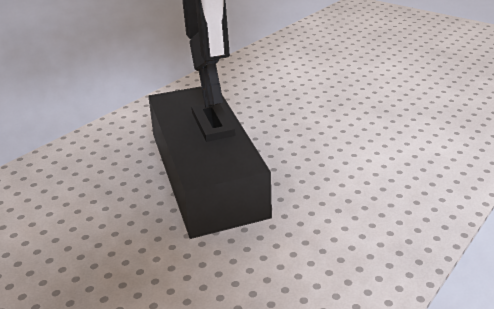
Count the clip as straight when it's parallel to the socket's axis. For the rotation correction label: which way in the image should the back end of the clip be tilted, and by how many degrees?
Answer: Right, 6°
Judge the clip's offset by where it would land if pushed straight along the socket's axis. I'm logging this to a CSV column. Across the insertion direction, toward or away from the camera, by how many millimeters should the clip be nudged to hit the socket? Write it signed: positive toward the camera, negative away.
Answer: 3
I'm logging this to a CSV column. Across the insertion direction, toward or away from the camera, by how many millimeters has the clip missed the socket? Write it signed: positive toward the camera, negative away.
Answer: -3
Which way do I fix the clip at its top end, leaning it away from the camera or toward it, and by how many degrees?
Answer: Toward the camera, 31°
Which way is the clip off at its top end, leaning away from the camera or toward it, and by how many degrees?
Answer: Away from the camera, 31°
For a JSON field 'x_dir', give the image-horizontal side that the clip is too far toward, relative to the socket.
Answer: right
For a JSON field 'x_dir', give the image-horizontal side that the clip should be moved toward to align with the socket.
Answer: left
